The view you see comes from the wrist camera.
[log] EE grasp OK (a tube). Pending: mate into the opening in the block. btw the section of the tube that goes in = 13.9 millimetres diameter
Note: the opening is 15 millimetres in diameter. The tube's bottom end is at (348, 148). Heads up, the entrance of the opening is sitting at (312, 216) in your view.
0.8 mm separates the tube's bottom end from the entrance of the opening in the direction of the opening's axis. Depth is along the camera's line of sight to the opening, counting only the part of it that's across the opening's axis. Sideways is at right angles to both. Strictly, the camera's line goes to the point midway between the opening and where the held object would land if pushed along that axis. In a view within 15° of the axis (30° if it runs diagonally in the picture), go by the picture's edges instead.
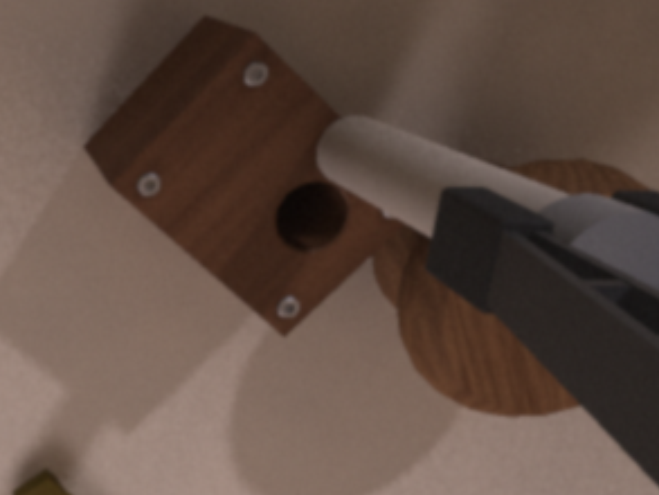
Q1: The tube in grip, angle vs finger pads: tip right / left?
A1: left

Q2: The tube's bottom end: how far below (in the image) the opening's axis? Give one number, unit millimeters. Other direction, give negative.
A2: -15

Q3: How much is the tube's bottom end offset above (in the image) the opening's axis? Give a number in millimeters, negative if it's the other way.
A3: +15

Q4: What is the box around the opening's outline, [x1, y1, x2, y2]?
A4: [276, 181, 348, 250]

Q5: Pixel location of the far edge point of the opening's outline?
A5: (340, 234)

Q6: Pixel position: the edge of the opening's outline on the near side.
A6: (284, 198)

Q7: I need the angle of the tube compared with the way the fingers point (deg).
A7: 3

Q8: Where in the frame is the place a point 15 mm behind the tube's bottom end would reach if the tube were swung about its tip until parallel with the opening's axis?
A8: (386, 169)

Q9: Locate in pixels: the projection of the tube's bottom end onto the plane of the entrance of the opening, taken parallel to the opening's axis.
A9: (347, 147)
